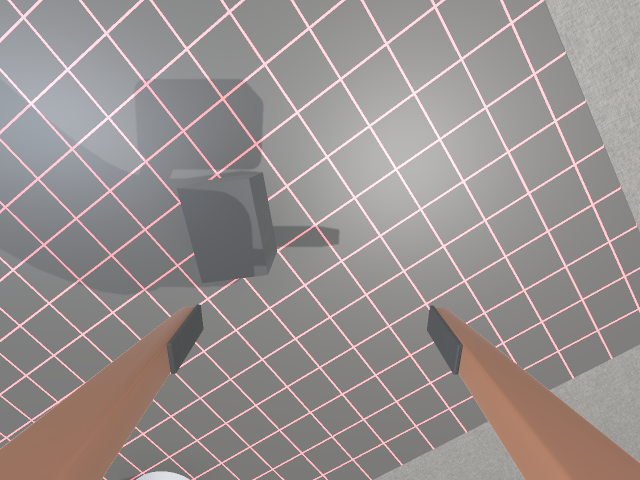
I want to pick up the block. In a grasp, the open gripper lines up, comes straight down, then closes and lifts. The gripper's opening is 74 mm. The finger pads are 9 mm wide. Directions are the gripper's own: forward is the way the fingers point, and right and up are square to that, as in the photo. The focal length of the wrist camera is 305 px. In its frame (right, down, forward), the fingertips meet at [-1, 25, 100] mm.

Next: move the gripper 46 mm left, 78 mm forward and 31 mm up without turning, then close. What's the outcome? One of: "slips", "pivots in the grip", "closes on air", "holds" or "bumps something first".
holds

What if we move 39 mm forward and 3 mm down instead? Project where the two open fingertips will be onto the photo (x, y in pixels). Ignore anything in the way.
[234, 277] and [397, 278]

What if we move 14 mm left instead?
[160, 316] and [386, 317]

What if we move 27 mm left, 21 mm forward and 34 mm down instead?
[165, 361] and [339, 362]

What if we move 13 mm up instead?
[198, 281] and [432, 282]

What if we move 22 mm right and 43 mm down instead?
[275, 420] and [475, 420]

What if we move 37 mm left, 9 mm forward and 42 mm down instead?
[126, 398] and [315, 398]

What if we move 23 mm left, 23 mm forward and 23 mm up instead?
[157, 230] and [353, 231]

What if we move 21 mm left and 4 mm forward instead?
[142, 310] and [362, 311]
